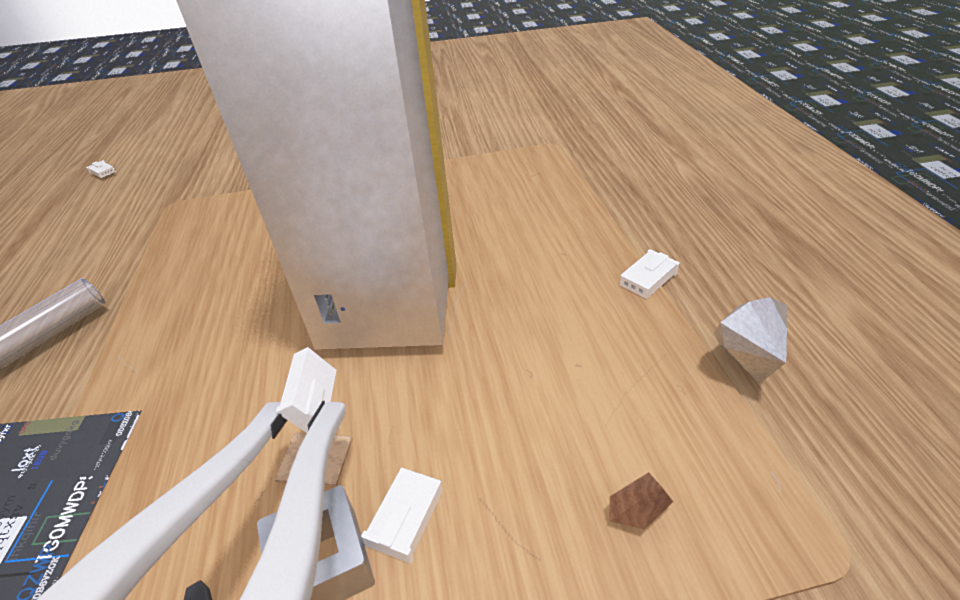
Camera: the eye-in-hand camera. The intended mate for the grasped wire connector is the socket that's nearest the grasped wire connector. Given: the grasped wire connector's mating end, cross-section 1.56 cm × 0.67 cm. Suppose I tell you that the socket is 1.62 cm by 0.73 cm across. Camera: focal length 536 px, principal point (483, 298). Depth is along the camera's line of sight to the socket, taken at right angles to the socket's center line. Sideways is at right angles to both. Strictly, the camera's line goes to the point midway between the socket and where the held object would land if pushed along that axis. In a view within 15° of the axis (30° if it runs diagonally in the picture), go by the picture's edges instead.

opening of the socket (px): (327, 309)
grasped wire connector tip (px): (315, 361)
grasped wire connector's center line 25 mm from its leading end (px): (303, 416)
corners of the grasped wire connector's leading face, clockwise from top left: (294, 353), (308, 346), (336, 369), (323, 376)
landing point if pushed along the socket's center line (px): (331, 312)
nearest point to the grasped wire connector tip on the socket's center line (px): (311, 358)
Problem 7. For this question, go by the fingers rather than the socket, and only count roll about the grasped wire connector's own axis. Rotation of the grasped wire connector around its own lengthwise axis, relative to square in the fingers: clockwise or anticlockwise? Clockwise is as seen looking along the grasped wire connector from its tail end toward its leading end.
anticlockwise
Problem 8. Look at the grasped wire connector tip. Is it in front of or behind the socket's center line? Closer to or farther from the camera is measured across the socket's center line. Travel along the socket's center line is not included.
behind
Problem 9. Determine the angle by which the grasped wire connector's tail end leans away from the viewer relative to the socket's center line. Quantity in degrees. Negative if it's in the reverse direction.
-2
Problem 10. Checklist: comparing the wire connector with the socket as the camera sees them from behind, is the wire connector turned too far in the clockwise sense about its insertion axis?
No
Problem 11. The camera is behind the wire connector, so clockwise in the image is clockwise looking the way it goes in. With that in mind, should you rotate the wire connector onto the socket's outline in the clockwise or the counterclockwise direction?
Rotate it in the clockwise direction.
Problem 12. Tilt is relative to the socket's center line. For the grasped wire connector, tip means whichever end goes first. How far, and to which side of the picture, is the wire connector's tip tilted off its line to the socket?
3° to the left
